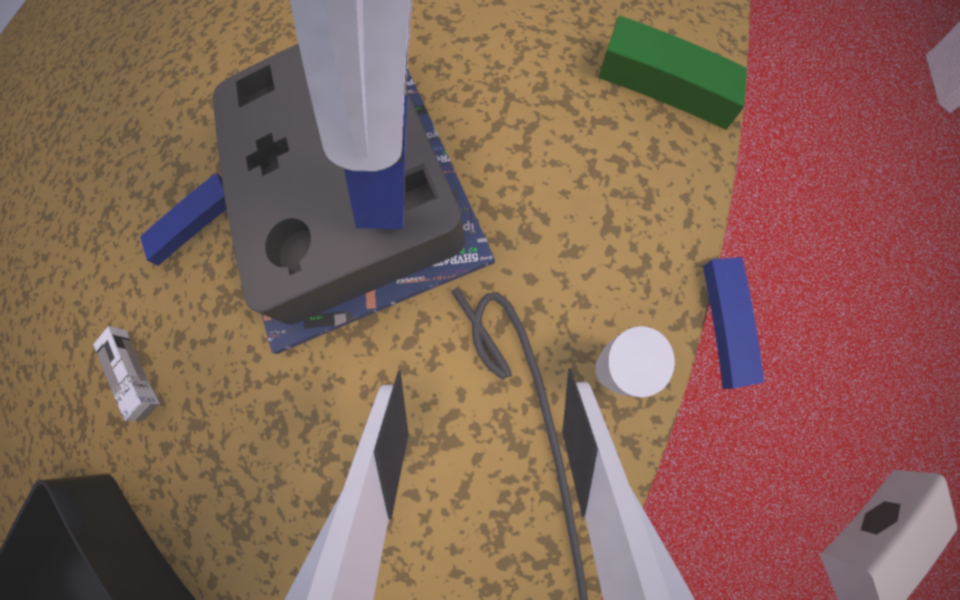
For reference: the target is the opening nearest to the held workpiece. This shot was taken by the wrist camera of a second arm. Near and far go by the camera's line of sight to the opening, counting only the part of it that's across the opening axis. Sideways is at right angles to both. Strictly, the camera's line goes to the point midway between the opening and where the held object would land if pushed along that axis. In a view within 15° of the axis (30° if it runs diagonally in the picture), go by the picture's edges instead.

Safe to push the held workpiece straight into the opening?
No. Swing the held workpiece's top 12 degrees left, pivoting on its tip. Twist it 21 degrees counterclockwise, as seen from its top. Move the held workpiece 13 mm right and 9 mm farther from the camera. Then guide it straight in.

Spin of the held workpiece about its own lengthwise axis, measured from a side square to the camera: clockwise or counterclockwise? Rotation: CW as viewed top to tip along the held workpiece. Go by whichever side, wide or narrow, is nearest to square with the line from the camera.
Clockwise

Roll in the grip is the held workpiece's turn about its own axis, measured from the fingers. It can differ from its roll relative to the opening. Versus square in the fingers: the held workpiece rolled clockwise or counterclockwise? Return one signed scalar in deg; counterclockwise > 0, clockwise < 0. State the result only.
0
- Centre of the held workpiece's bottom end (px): [380, 216]
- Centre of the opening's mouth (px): [403, 191]
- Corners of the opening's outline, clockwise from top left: [373, 187], [422, 167], [434, 196], [383, 216]
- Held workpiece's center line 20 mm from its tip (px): [378, 190]
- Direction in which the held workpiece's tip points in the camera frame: [-0.17, 0.31, 0.94]
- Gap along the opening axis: 8 mm
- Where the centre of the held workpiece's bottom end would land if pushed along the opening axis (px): [384, 223]
